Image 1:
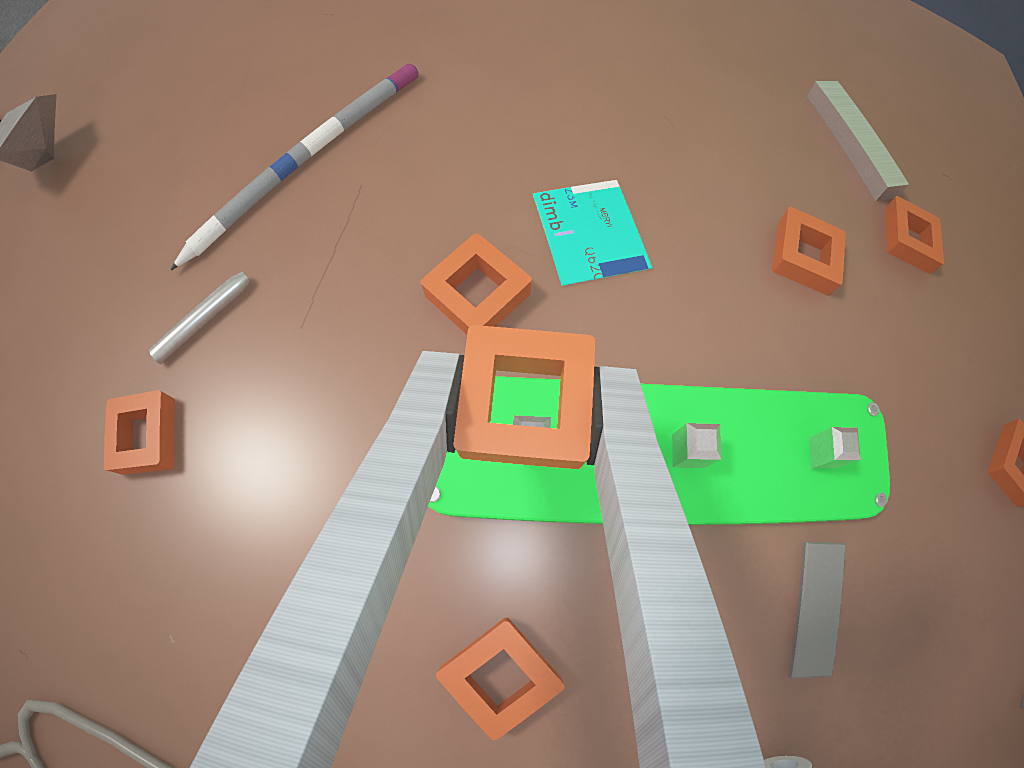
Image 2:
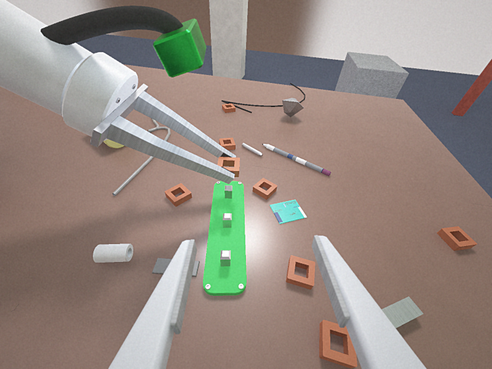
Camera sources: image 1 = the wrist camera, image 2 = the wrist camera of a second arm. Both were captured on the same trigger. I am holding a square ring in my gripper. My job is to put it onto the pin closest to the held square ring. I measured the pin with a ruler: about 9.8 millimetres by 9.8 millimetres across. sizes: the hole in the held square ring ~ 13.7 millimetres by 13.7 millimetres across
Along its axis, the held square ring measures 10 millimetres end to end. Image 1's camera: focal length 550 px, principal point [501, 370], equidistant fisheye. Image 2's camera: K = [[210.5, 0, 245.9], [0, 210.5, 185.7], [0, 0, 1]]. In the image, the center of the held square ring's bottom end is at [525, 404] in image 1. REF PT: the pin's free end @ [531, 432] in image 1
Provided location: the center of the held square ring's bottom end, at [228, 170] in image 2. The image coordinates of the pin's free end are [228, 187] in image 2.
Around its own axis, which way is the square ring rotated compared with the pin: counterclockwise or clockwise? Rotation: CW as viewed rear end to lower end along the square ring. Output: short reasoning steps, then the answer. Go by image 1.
Across its lower end, its midline runs from [464, 398] to [586, 409]
Matched to the pin, that would run from [464, 401] to [586, 407]
So it's rolled about 2° clockwise
=> Clockwise
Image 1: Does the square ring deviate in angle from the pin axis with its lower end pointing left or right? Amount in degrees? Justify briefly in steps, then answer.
Lower end at [525, 404]
10 mm back along its center line: [526, 390]
If it were straight, that would be at [526, 390]
The difference has a component of 0.0 px right
At about 5.26 px/mm, that's 0.0 / 5.26 = 0.0 mm
Its rear end leans asin(0.0 / 10) = 0° that way
=> 0°
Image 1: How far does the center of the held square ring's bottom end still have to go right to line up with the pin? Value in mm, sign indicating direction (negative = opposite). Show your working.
Lower end at [525, 404], pin at [531, 432]
Gap along the axis ≈ 26.0 mm
Pushed straight on, it lands at [523, 431]
Its miss has a component of 8.6 px left
Scale that way ≈ 3.95 px/mm
Offset = 8.6 / 3.95 = 2.2 mm
=> +2.2
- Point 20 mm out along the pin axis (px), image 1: [534, 413]
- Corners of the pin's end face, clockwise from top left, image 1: [520, 421], [543, 422], [542, 444], [519, 443]
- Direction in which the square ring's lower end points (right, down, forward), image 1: [0.02, 0.32, 0.95]
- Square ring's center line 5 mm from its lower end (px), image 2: [228, 166]
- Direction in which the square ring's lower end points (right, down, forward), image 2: [-0.06, 0.73, 0.69]
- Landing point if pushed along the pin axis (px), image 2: [228, 185]
